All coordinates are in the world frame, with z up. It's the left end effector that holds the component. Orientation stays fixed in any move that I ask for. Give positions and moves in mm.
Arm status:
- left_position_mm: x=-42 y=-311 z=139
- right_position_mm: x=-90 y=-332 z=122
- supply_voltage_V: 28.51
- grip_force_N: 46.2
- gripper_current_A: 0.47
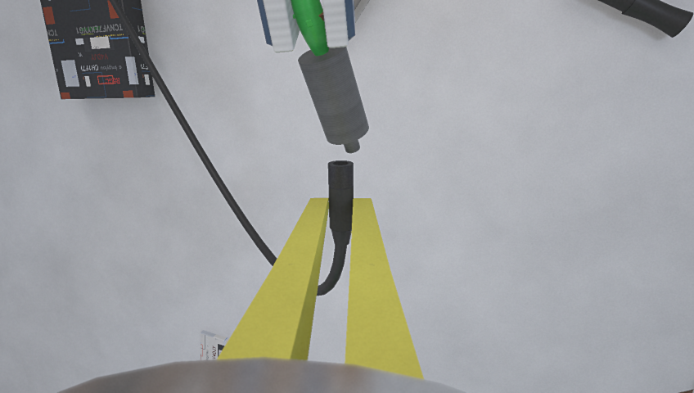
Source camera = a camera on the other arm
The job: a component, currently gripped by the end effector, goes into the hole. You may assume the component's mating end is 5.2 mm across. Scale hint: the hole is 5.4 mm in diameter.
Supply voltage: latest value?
28.51 V

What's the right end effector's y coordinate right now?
-332 mm
